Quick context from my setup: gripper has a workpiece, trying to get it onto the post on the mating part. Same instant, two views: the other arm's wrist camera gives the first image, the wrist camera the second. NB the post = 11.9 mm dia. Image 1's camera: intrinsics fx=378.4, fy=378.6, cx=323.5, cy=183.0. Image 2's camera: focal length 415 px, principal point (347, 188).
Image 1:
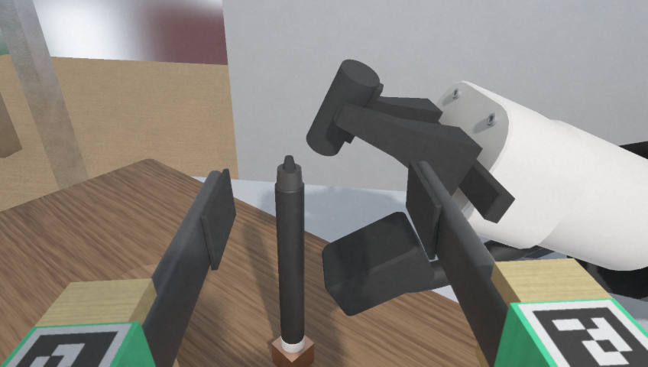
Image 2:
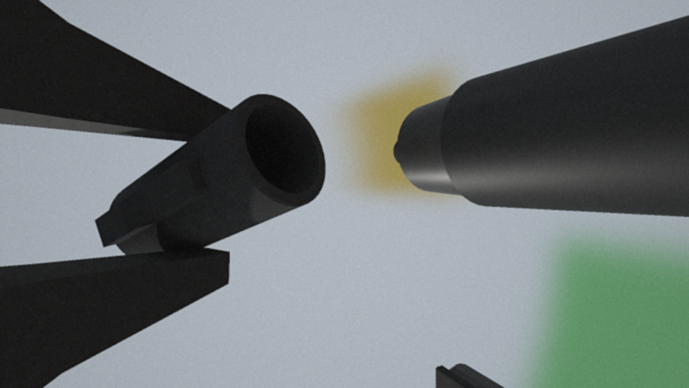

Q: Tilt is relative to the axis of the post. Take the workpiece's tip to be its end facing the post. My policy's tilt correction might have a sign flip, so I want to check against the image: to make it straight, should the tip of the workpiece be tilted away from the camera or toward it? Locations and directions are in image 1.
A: The tip should be tilted toward the camera.

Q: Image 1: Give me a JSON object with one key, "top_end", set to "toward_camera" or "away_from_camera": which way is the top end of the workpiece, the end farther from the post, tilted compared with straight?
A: {"top_end": "toward_camera"}

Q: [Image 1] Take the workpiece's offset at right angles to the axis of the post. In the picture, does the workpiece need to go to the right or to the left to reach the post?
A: It needs to go to the left.

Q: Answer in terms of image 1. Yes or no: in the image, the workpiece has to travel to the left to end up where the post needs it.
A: Yes

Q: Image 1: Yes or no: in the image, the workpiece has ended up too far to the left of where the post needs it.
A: No

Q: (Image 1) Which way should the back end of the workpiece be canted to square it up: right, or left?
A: It should be canted left.

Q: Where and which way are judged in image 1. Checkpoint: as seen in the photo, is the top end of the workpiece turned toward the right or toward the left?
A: right
